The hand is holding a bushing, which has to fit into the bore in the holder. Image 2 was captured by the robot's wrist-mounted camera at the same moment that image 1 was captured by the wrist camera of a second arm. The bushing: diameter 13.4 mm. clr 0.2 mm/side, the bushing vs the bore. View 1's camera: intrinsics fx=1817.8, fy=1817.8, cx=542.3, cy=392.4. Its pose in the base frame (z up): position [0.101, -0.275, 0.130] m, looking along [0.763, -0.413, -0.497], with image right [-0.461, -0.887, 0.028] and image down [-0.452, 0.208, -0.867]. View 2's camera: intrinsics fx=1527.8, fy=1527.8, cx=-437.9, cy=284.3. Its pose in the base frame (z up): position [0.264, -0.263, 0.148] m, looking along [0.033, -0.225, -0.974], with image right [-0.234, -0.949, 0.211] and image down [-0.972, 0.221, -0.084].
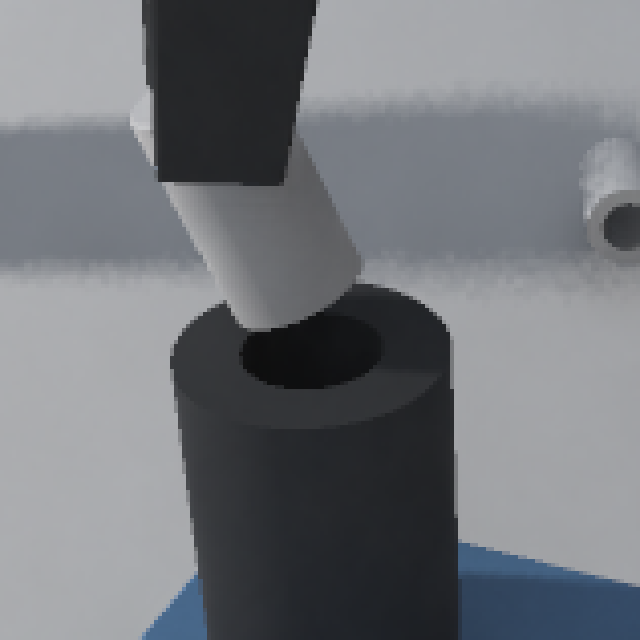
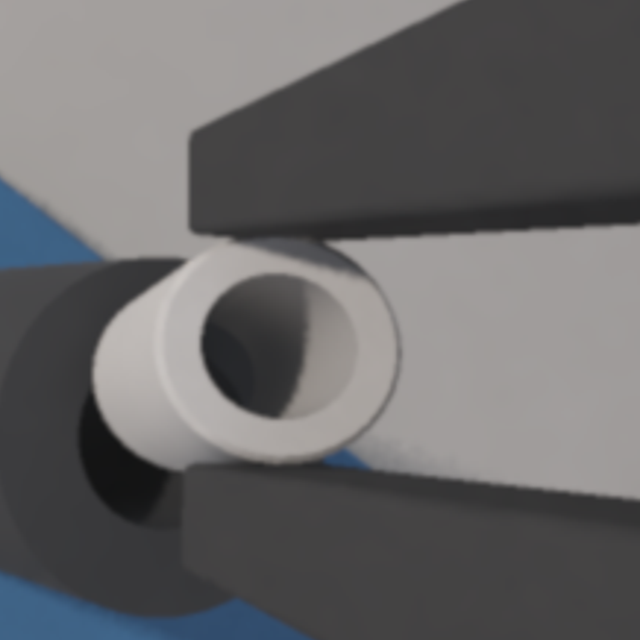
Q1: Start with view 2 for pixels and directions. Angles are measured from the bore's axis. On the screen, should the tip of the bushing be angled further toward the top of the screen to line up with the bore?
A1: Yes

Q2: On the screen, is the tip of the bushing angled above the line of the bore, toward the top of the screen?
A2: No

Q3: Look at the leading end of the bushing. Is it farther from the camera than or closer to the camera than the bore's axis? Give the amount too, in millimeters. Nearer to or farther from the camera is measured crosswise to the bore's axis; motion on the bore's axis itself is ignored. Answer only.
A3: 0.7 mm closer

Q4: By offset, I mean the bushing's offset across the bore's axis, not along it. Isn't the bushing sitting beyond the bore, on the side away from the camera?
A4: No

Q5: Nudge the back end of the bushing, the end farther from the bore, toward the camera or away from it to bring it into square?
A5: Away from it
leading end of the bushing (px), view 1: (299, 289)
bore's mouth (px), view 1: (311, 349)
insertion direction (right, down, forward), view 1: [0.00, 0.83, 0.56]
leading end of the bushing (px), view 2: (191, 377)
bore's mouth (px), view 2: (163, 436)
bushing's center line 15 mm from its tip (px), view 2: (245, 358)
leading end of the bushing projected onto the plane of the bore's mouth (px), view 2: (159, 375)
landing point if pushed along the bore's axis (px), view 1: (302, 326)

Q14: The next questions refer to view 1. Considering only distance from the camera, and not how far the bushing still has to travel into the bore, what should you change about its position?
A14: Move it closer to the camera

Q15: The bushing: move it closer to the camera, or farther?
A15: Closer
